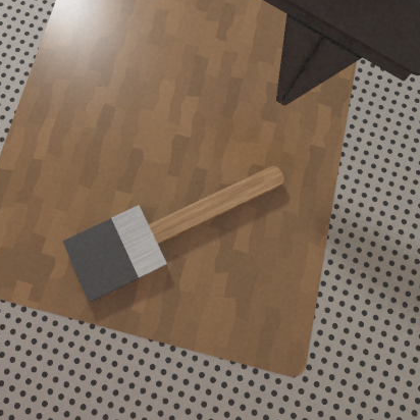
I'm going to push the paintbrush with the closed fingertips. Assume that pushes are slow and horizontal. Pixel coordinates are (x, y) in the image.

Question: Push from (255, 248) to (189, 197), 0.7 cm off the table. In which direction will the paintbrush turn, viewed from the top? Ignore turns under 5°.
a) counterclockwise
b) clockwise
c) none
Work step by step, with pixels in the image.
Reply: In the image, it goes mostly left.
The center of mass is at (155, 233).
The push's line passes above the center of mass.
Pushing left, above the center of mass, turns it counterclockwise.
Answer: a
